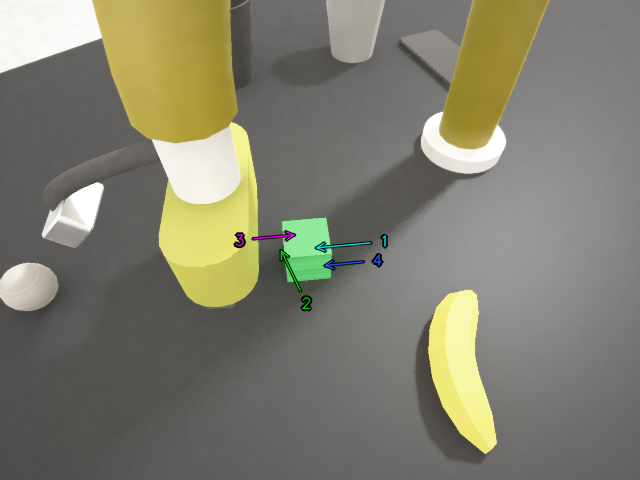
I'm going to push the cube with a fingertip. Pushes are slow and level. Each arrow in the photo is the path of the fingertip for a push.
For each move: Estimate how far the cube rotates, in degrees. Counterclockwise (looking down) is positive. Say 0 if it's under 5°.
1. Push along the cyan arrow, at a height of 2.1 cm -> 0
